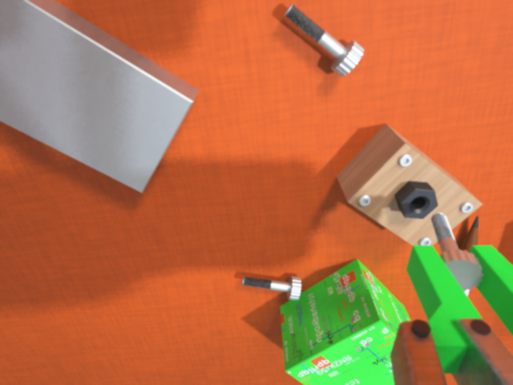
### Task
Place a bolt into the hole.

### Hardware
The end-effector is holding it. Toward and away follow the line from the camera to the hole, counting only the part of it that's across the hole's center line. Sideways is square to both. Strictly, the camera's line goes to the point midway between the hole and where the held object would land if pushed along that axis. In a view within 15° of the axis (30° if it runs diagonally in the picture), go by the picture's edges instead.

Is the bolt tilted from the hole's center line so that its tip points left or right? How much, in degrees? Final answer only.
Right, 11°
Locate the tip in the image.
(438, 218)
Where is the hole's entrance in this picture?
(419, 204)
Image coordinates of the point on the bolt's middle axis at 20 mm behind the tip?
(448, 247)
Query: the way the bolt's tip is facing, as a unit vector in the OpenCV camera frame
[0.24, -0.49, 0.84]
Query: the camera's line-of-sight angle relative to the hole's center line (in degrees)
40°
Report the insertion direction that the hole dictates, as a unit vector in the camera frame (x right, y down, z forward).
[0.00, -0.50, 0.87]
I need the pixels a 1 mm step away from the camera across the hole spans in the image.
1.8
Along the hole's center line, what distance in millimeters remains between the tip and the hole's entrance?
11.0 mm
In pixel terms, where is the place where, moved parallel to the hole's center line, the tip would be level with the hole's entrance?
(427, 204)
